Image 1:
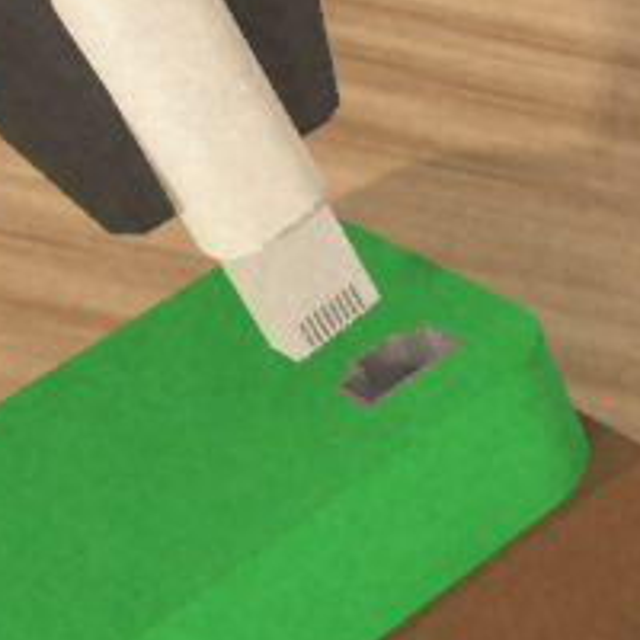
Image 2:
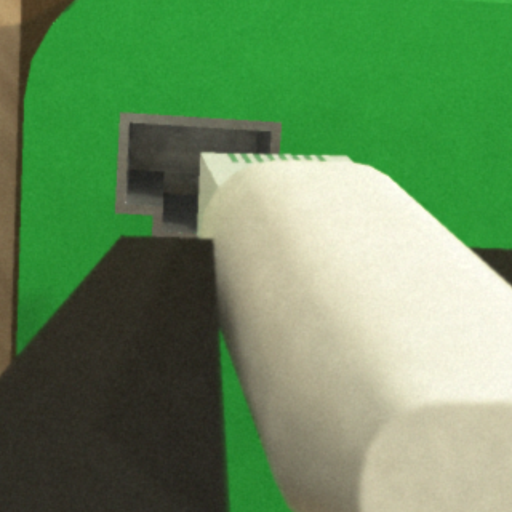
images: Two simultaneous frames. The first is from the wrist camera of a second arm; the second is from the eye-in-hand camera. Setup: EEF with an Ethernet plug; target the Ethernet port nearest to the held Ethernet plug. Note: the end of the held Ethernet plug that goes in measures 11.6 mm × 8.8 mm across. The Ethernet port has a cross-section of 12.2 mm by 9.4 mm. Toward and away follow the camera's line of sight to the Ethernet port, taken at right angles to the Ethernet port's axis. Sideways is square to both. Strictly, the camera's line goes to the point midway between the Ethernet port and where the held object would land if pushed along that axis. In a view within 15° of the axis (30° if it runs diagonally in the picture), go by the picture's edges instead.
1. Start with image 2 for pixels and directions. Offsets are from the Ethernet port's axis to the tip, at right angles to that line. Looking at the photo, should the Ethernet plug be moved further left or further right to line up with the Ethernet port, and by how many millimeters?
Further left, 5.6 mm
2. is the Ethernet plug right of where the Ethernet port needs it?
yes
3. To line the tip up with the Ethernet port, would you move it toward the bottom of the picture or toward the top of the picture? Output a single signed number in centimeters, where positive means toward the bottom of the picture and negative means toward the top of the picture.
-0.02
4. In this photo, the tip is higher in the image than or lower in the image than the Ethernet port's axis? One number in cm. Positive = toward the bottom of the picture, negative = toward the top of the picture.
+0.02
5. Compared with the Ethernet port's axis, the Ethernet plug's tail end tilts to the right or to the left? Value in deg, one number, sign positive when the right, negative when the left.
+5
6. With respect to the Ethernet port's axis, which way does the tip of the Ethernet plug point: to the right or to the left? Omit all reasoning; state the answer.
left
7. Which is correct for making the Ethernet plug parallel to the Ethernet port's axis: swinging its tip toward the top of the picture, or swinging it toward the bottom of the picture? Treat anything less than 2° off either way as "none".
none
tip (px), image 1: (326, 323)
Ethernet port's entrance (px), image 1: (398, 364)
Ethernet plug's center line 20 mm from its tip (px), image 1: (243, 181)
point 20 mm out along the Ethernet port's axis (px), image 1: (332, 220)
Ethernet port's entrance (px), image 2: (197, 168)
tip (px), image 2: (271, 194)
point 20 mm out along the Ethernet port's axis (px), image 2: (203, 224)
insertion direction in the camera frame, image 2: [-0.03, -0.27, 0.96]
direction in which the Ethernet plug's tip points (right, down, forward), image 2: [-0.11, -0.28, 0.95]
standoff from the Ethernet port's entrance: 0.96 cm
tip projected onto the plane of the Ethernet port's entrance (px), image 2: (262, 170)
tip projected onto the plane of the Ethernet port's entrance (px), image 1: (358, 392)
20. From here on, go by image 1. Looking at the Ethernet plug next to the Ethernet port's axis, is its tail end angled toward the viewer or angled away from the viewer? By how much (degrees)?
1° toward
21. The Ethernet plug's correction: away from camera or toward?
Away from the camera.
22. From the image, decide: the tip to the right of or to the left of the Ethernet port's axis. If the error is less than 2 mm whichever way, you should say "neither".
left
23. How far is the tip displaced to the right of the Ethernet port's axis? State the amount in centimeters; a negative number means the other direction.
-0.53
